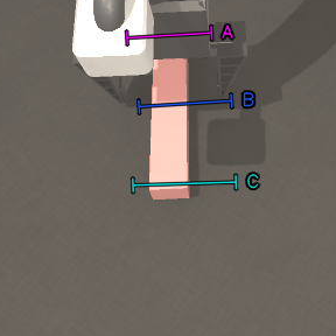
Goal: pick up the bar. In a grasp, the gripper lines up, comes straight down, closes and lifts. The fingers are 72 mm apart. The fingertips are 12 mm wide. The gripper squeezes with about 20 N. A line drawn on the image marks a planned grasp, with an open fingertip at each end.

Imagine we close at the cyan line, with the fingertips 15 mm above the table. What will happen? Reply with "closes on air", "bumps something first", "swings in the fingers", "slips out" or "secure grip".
secure grip
